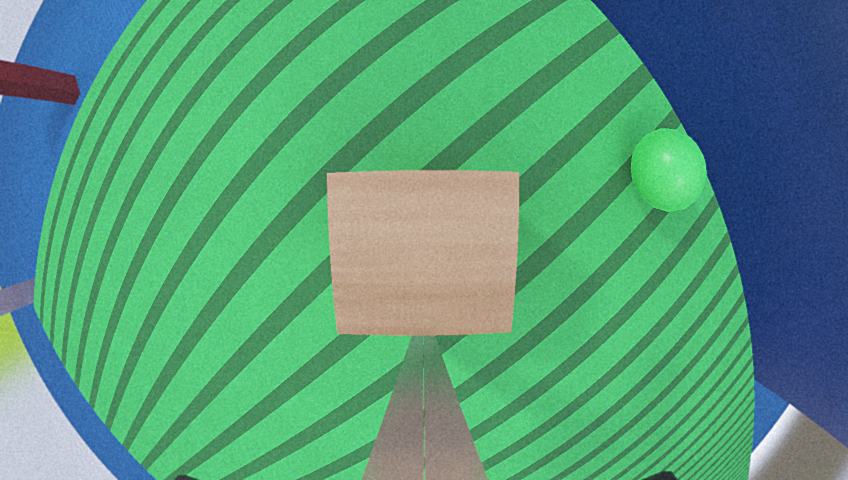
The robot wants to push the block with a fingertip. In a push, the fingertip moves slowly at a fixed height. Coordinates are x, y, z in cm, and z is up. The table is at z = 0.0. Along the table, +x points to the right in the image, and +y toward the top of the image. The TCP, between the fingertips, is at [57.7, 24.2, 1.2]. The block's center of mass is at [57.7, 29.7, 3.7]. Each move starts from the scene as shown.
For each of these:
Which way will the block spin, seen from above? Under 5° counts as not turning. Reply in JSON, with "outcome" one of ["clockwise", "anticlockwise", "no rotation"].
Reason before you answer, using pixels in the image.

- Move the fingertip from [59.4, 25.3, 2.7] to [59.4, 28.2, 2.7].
Center of mass: [423, 237]
Path: [459, 327] to [461, 267]
Looking along the push, its line passes 1.7 cm right of the center of mass.
Pushing on the right turns it counterclockwise.
Answer: {"outcome": "anticlockwise"}

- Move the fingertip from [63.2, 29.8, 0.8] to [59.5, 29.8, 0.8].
Center of mass: [423, 237]
Path: [529, 227] to [459, 227]
The line of the push goes through the center of mass.
That leaves almost no lever to turn it.
Answer: {"outcome": "no rotation"}

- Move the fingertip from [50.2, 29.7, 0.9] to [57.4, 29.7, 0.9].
Center of mass: [423, 237]
Path: [280, 230] to [416, 228]
The line of the push goes through the center of mass.
That leaves almost no lever to turn it.
Answer: {"outcome": "no rotation"}
